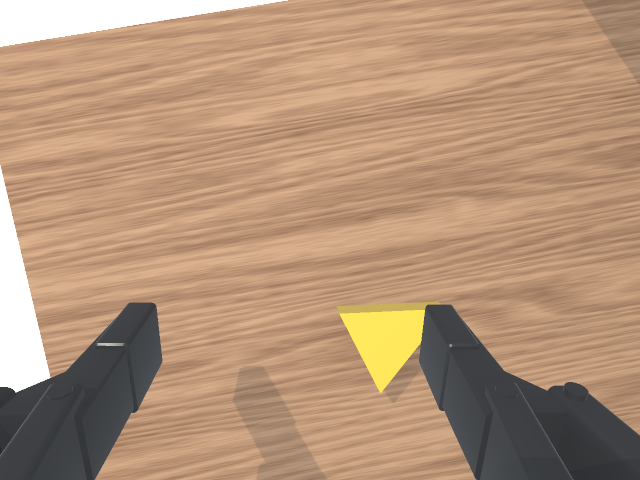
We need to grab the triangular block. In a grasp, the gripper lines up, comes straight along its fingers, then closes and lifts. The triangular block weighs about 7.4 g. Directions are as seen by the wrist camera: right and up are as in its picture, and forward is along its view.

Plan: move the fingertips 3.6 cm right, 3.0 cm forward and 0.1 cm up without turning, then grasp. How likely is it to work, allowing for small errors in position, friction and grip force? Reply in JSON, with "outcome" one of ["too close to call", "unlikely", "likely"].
{"outcome": "unlikely"}

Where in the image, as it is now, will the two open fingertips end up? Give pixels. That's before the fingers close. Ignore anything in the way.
(286, 312) and (497, 313)

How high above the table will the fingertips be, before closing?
1.4 cm
